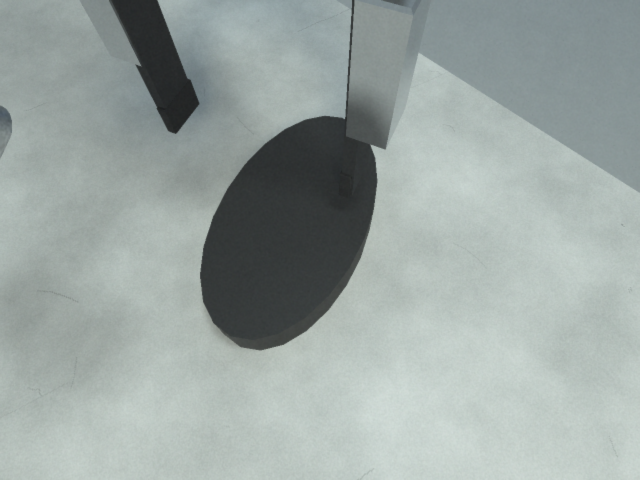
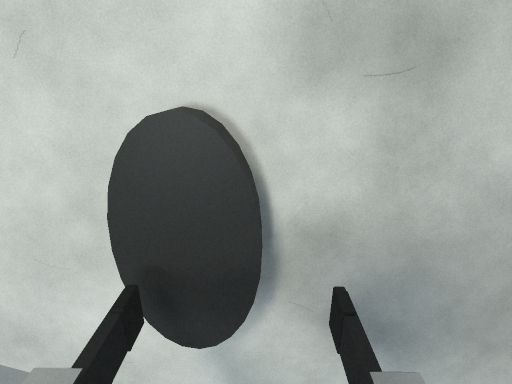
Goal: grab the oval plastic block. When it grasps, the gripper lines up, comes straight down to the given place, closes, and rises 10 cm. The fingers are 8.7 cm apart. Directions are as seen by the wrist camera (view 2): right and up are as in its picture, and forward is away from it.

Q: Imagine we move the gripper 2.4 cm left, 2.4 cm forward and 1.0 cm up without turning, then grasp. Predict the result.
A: It's held firmly, and lifts cleanly.

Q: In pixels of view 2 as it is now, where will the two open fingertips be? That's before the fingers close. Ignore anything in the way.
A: [115, 269] and [274, 270]

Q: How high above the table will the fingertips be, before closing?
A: 1.1 cm

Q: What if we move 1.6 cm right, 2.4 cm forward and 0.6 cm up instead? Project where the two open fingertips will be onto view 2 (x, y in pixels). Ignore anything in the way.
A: [189, 276] and [349, 277]

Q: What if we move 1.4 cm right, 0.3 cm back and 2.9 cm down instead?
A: [171, 369] and [364, 371]
